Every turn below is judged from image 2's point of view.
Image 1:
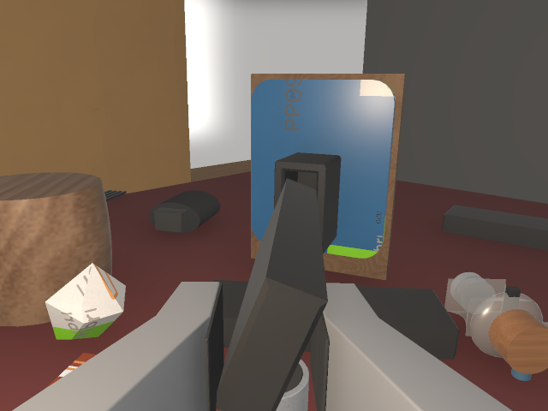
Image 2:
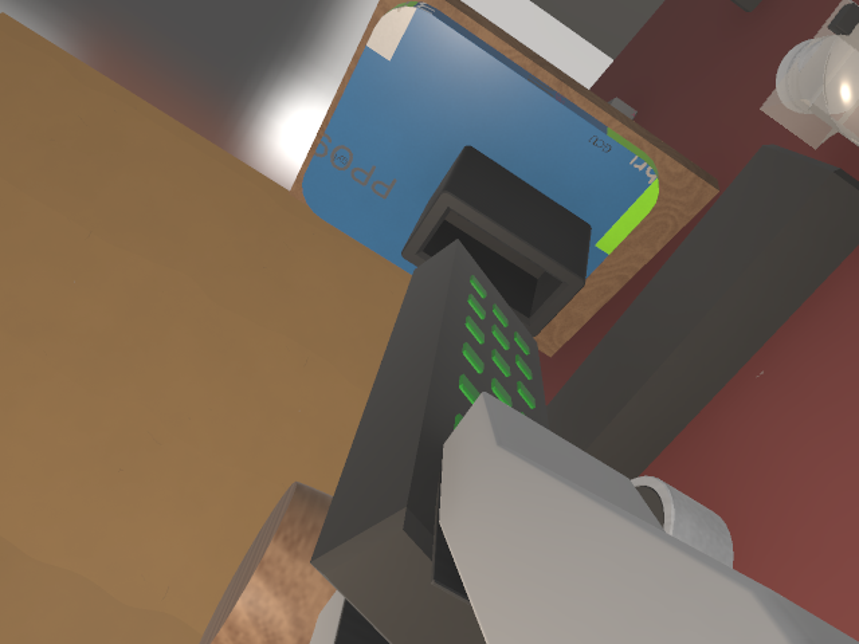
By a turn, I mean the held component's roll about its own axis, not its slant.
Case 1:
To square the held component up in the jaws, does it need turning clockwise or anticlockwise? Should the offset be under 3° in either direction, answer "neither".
Anticlockwise
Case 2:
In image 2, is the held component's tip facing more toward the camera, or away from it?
Away
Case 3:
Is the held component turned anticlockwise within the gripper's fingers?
No
